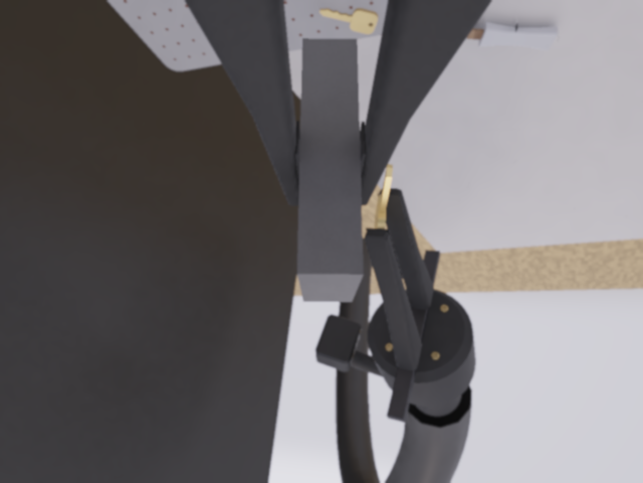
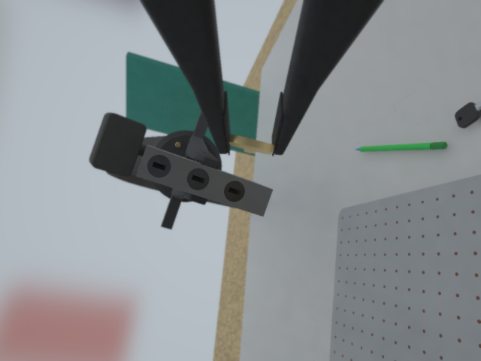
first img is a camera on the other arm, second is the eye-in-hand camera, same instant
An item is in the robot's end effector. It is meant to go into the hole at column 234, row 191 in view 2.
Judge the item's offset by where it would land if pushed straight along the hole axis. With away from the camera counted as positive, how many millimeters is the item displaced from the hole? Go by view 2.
1.2 mm

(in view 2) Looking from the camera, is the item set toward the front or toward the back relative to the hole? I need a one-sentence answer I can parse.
It is set toward the back.

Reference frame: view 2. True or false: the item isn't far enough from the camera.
False

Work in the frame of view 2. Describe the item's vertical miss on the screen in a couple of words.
Too far up

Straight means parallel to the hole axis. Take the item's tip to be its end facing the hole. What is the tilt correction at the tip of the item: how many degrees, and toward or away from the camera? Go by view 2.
16.7° toward the camera

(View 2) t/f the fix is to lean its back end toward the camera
false

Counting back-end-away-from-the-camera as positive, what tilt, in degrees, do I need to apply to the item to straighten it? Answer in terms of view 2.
16.7 degrees

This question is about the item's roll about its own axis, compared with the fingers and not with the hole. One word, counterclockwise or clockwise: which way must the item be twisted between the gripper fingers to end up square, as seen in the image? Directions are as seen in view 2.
counterclockwise

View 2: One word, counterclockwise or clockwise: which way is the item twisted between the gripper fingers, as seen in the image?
clockwise
